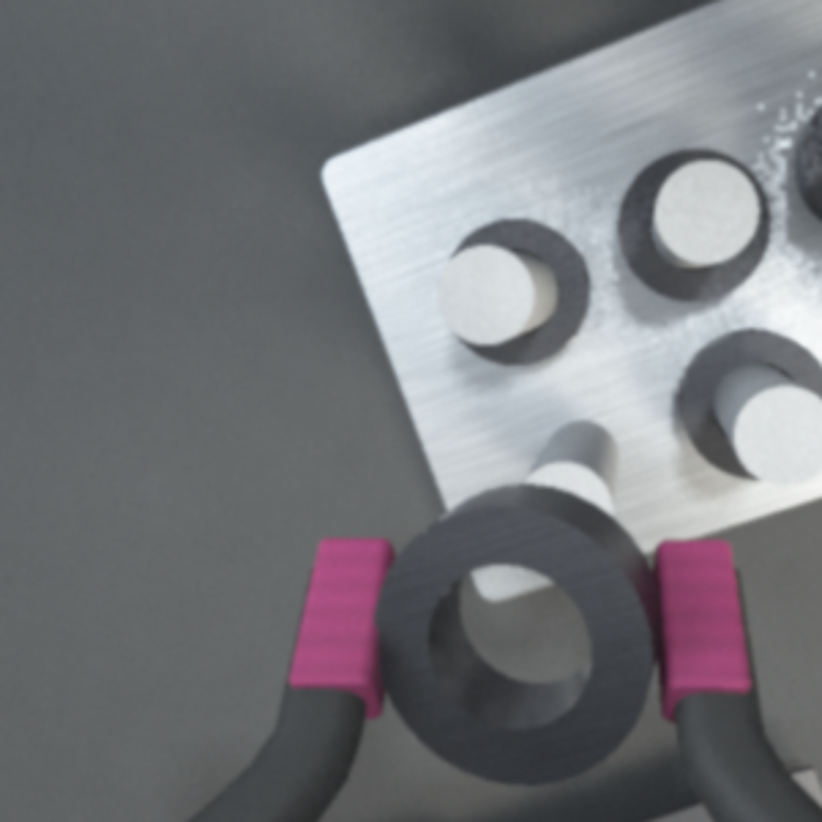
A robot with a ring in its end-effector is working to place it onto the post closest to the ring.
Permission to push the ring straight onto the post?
Not yet. Swing the ring's rear end 6.0 deg right, pivoting on its leading end. Then slide it straight on.
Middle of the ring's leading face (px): (532, 610)
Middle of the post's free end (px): (564, 510)
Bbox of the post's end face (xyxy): [516, 462, 612, 557]
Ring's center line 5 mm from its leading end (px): (520, 628)
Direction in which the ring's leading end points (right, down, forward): [0.22, -0.09, 0.97]
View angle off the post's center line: 15.5 deg
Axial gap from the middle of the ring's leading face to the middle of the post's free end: 39 mm
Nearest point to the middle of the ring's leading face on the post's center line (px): (531, 609)
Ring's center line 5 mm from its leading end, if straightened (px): (525, 629)
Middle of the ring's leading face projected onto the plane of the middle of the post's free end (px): (565, 510)
